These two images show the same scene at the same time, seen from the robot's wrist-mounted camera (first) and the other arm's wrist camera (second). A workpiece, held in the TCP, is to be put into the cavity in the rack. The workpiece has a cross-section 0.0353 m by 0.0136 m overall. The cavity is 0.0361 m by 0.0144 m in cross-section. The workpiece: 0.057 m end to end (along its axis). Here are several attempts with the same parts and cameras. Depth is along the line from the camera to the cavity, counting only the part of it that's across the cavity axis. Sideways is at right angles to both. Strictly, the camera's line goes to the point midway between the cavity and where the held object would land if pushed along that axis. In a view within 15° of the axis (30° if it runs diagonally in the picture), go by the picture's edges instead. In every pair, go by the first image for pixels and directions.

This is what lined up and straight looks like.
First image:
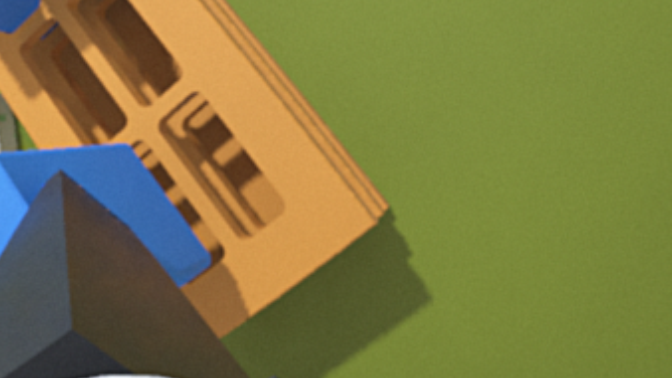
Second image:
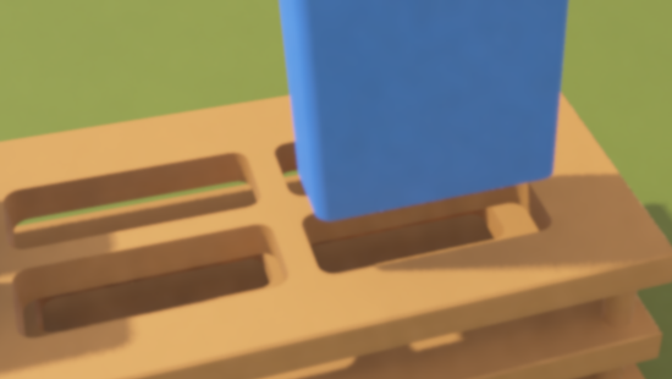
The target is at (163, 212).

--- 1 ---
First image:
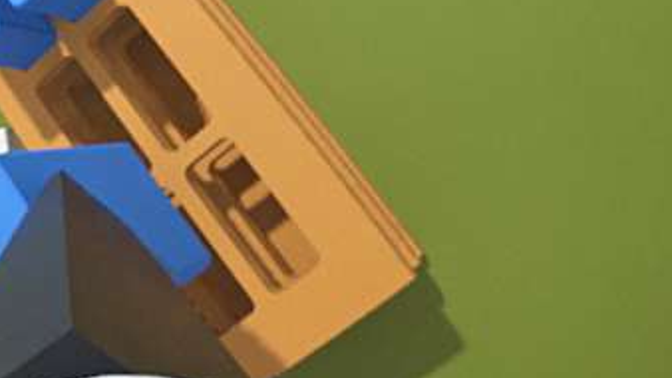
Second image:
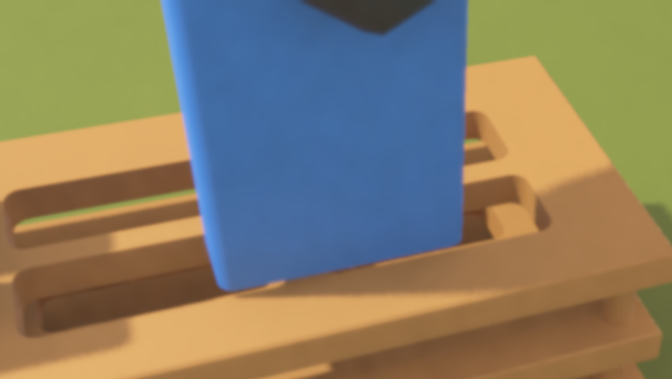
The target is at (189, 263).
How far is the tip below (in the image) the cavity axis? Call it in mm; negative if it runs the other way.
-13.6
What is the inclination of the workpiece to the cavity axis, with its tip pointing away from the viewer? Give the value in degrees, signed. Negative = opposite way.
0
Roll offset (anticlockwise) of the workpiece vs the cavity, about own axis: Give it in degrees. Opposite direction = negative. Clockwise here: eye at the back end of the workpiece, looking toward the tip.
0
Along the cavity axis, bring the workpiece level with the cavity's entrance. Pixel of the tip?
(150, 216)

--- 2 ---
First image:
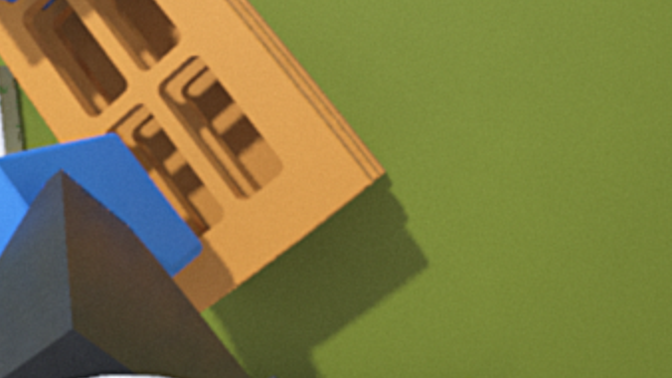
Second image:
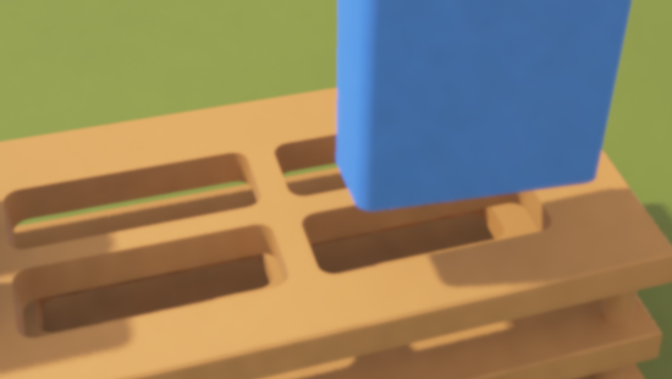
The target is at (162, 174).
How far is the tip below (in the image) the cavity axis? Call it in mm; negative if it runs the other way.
6.1
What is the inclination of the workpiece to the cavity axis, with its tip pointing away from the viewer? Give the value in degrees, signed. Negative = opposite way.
3
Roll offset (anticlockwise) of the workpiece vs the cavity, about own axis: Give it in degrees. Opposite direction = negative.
0
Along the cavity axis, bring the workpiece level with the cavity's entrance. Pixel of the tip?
(158, 200)

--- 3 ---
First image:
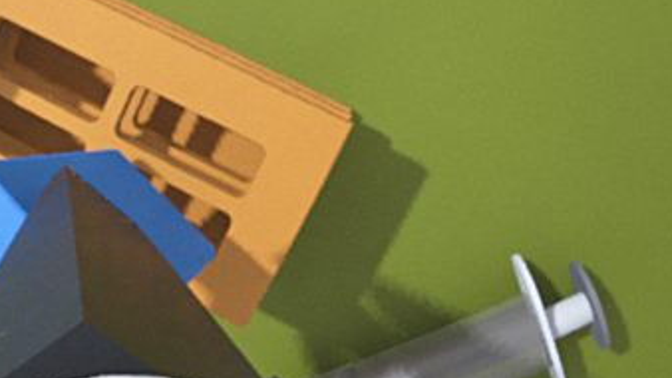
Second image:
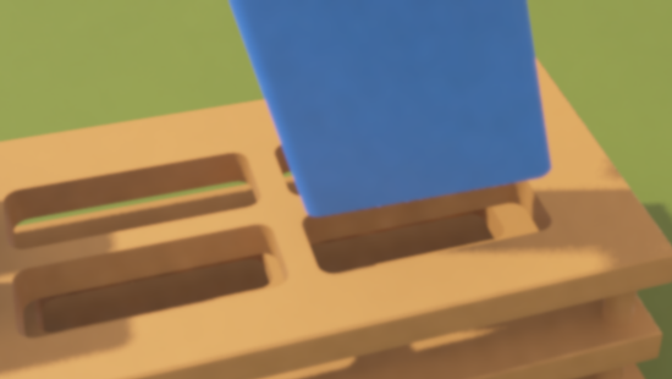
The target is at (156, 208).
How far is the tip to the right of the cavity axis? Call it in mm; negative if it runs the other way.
0.1
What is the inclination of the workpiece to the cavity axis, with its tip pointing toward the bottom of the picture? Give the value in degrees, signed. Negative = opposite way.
6
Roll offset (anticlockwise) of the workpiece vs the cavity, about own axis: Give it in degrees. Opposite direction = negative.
-15
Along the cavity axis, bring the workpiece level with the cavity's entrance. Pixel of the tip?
(157, 208)

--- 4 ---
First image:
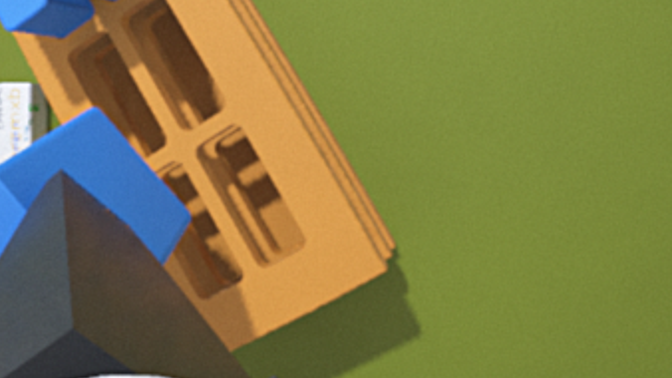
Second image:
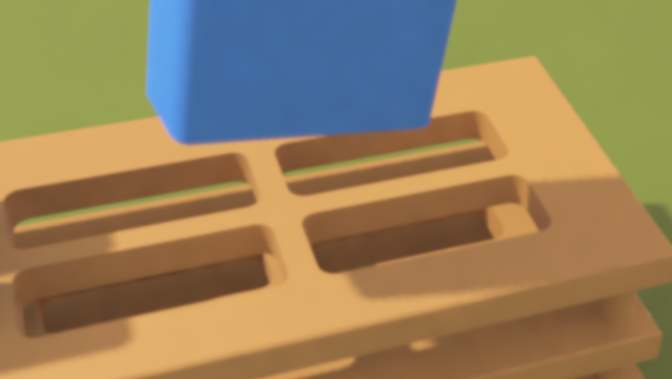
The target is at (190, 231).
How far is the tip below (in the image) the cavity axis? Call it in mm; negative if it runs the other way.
-18.0
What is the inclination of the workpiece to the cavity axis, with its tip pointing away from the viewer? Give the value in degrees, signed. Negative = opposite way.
3
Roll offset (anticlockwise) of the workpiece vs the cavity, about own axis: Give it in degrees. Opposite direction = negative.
8
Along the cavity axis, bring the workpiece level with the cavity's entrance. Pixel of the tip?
(159, 169)
